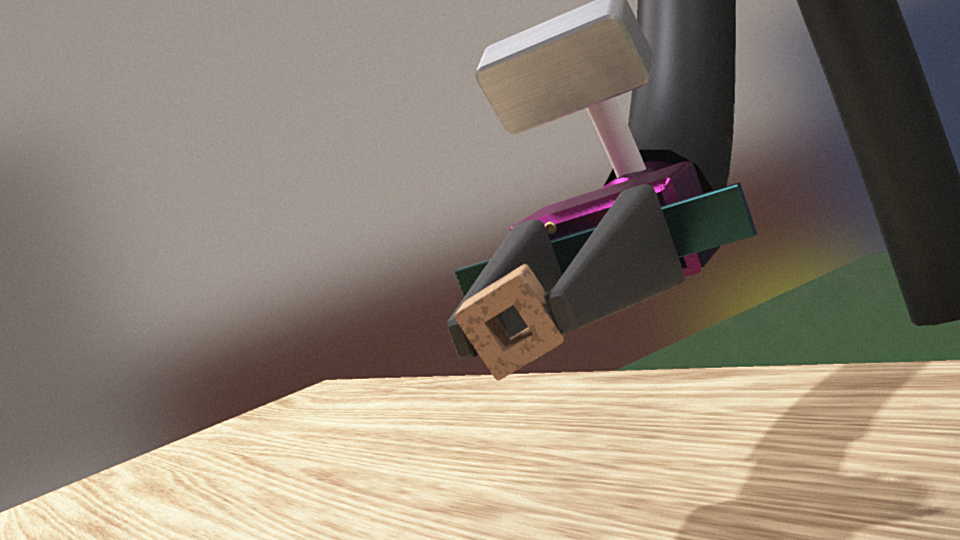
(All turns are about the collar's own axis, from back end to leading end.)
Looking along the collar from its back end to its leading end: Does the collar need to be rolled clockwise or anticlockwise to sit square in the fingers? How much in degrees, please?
13 degrees anticlockwise
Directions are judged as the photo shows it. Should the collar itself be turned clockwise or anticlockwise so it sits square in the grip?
clockwise
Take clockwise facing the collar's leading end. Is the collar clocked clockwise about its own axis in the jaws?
no
